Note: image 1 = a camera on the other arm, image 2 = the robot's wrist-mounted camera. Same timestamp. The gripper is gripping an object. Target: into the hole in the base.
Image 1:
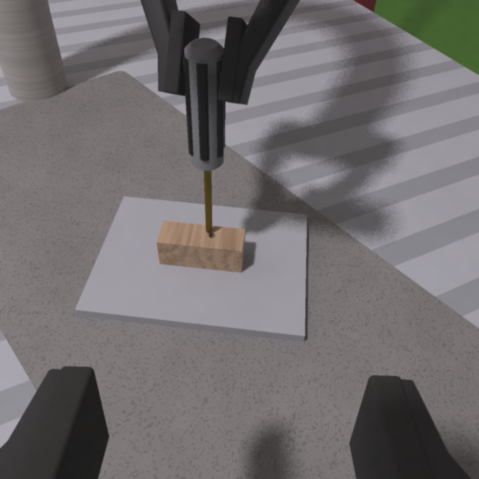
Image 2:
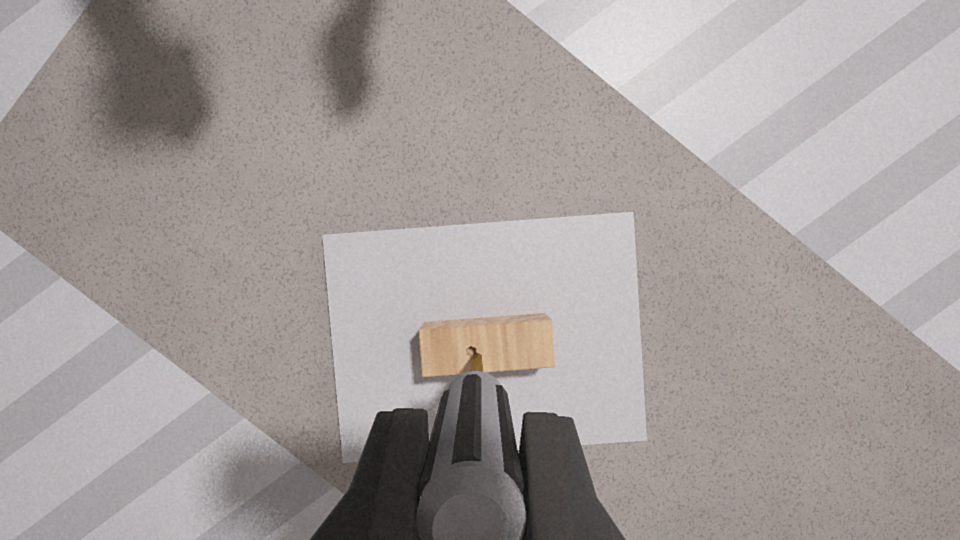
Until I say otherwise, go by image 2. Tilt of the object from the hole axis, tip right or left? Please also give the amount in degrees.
0°

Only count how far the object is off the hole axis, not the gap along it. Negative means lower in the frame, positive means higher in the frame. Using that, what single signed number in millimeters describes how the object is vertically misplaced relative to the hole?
-2.2 mm

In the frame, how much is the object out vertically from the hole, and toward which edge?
2.2 mm, toward the bottom edge

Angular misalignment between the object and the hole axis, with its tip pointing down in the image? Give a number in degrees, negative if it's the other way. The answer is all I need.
0

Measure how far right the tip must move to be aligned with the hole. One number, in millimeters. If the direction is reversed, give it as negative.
-2.4

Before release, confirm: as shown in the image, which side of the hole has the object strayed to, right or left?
Right

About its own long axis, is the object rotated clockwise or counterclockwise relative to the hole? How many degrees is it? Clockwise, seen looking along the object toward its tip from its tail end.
Clockwise, 6°

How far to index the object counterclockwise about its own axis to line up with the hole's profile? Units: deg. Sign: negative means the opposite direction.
+6
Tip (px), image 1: [209, 231]
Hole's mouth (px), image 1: [212, 235]
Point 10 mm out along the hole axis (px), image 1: [211, 224]
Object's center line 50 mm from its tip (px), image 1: [207, 170]
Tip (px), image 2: [477, 357]
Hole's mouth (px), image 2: [471, 351]
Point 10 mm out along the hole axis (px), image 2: [470, 357]
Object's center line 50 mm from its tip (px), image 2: [475, 394]
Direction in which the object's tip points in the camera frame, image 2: [0.00, -0.05, 1.00]
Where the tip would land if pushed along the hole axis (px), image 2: [477, 356]
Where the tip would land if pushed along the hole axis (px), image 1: [209, 232]

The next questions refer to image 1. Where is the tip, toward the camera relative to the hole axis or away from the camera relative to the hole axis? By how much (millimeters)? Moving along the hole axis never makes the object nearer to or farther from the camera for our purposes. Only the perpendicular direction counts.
Away, 2.7 mm

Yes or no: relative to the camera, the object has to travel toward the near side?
Yes
